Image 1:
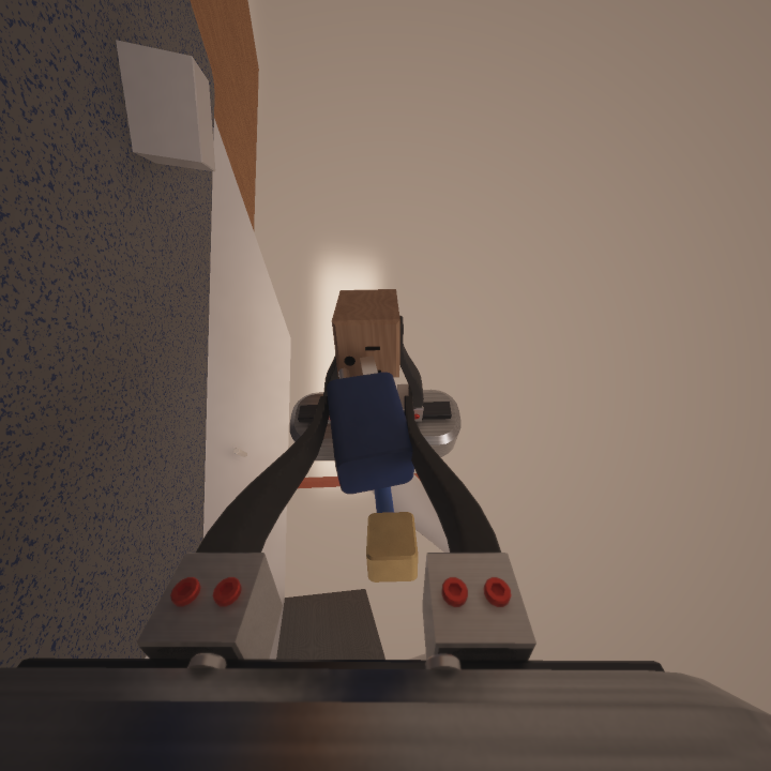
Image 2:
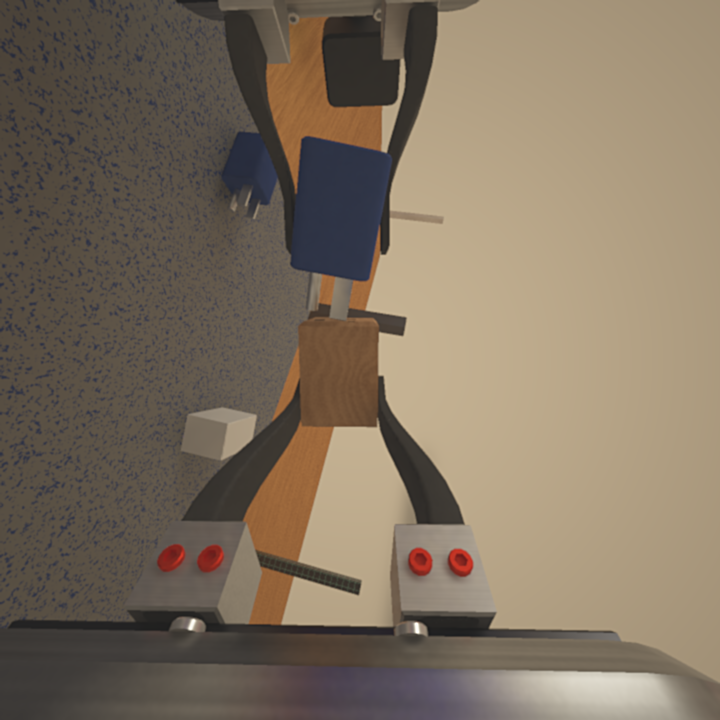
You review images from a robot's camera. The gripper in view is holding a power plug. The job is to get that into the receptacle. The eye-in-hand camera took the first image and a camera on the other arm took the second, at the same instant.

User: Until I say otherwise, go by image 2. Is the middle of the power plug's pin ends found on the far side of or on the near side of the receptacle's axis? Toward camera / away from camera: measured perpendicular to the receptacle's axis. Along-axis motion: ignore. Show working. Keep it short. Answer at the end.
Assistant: Image 2: leading end at [326, 312], receptacle at [334, 320]
Image 1: leading end at [356, 369], receptacle at [362, 360]
Let g be the gap along the axis, d the offset away from image 2's camera, and s the offset to the right in image 2
s ≈ -3.1 mm
In image 2 it looks 2.8 mm out along the axis: 1.0 g + 0.06 d = 2.8
In image 1 it looks 4.1 mm out along the axis: 0.51 g - 0.84 d - 0.2 s = 4.1
Solving: g = 2.9 mm, d = -2.4 mm
Answer: near side
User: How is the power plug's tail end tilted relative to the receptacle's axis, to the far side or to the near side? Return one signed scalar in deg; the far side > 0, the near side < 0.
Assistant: -14
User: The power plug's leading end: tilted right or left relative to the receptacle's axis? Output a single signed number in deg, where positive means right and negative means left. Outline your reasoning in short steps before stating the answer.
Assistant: Leading end at [326, 312]
50 mm back along its center line: [346, 166]
If it were straight, that would be at [323, 173]
The difference has a component of 22.3 px right
At about 2.9 px/mm, that's 22.3 / 2.9 = 7.7 mm
Its tail end leans asin(7.7 / 50) = 9° that way, so its leading end points left
Answer: -9
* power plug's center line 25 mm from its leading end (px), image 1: [364, 410]
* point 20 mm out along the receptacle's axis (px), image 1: [360, 385]
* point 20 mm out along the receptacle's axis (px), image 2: [333, 268]
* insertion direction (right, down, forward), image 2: [0.00, 0.98, 0.18]
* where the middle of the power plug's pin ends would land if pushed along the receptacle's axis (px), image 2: [326, 320]
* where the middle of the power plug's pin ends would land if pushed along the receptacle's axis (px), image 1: [356, 365]
